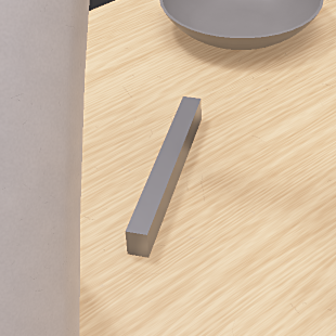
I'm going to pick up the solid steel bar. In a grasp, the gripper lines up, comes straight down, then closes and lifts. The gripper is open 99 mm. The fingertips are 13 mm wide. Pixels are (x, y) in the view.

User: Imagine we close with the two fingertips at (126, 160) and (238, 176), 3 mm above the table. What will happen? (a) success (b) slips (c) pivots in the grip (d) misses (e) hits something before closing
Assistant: a
